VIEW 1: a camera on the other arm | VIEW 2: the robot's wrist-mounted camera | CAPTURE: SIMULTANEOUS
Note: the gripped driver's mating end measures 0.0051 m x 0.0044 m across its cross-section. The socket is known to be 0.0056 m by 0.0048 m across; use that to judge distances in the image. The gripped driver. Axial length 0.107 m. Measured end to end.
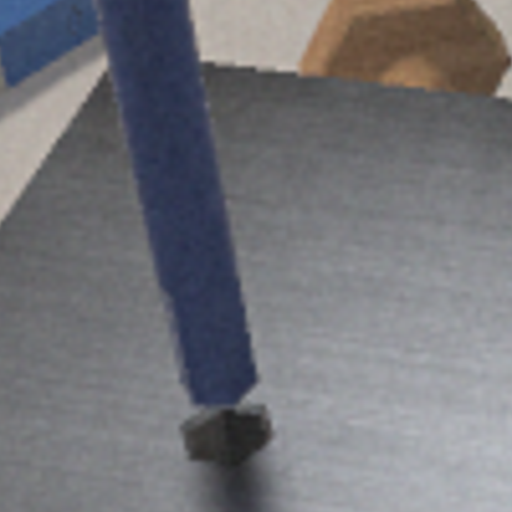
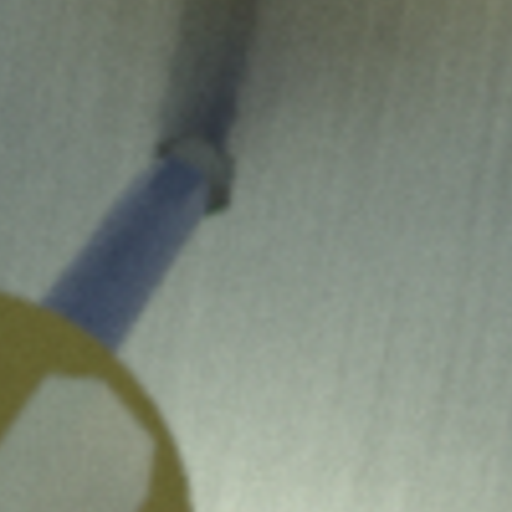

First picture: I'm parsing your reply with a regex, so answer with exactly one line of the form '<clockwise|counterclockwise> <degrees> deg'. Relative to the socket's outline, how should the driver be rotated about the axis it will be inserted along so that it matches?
clockwise 12 deg
